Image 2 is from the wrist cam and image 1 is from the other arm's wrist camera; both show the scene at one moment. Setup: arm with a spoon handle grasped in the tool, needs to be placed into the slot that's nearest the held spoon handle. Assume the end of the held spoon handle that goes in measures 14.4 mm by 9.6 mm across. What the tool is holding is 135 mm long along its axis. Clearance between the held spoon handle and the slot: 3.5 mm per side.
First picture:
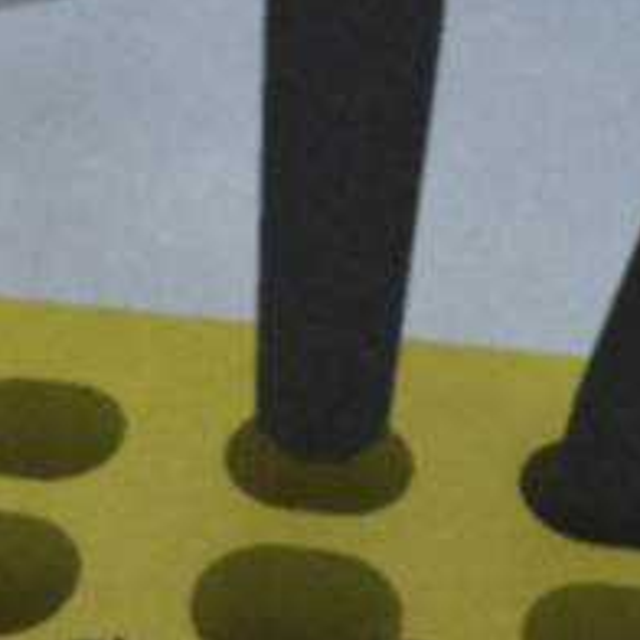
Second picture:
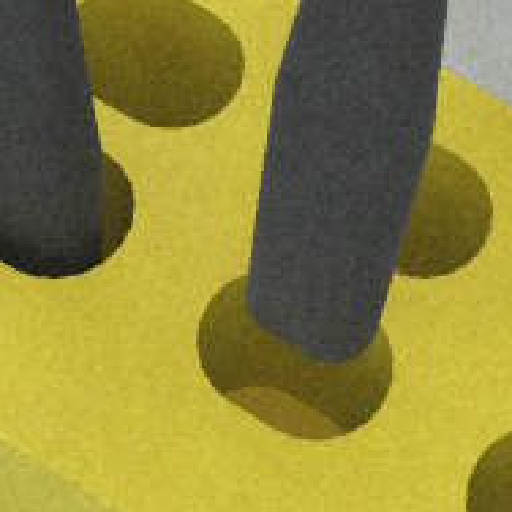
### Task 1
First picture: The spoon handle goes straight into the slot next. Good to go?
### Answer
Yes. It's lined up and straight, so push it straight in.

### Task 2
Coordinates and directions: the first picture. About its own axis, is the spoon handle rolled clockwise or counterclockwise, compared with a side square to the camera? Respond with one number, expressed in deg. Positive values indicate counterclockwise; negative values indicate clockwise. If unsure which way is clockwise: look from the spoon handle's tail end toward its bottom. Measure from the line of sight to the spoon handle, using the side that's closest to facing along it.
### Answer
-3
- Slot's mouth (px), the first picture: (318, 459)
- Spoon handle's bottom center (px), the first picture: (319, 444)
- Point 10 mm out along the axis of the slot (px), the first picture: (324, 391)
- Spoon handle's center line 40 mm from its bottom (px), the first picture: (346, 100)
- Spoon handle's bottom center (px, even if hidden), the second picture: (308, 321)
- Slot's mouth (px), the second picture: (295, 352)
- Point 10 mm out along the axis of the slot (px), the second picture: (303, 314)
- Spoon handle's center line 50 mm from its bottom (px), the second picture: (357, 89)
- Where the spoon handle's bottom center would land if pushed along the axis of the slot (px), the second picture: (305, 337)
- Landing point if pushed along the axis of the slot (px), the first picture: (317, 471)

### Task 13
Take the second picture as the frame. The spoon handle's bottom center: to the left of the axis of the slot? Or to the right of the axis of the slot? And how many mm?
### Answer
Right, 0.7 mm

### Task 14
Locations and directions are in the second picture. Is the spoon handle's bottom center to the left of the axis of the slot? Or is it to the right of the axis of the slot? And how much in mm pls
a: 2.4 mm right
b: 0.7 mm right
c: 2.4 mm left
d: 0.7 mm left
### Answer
b
